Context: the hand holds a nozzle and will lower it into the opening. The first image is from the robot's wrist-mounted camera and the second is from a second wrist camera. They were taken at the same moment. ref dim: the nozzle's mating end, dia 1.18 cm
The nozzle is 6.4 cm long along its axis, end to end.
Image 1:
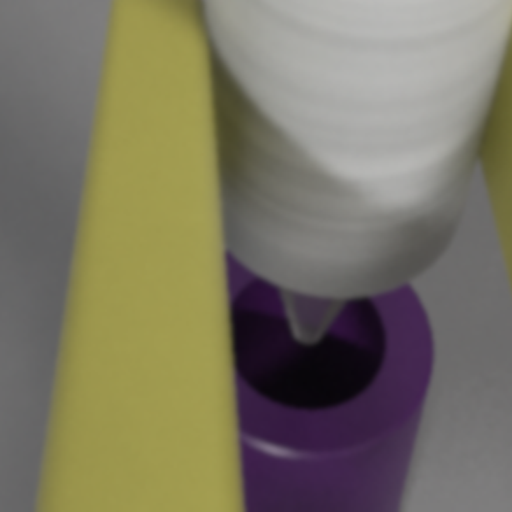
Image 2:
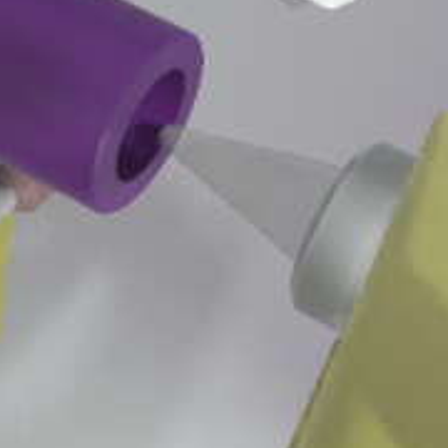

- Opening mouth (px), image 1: (305, 335)
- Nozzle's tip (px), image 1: (307, 330)
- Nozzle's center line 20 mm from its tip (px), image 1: (328, 191)
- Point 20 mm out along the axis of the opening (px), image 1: (324, 196)
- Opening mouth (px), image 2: (151, 125)
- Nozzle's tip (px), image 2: (165, 134)
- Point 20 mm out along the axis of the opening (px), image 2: (316, 208)
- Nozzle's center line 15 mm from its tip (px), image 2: (287, 197)
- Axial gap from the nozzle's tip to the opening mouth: 2.0 mm
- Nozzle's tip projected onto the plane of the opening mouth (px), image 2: (148, 126)
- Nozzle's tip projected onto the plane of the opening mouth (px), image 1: (305, 342)
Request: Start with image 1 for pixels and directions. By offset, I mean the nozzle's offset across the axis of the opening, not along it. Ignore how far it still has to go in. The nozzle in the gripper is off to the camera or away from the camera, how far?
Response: To the camera, 0.6 mm.
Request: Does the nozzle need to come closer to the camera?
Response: No.
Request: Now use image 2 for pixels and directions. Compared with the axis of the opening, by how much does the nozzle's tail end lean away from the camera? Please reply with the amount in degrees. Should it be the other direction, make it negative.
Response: 0
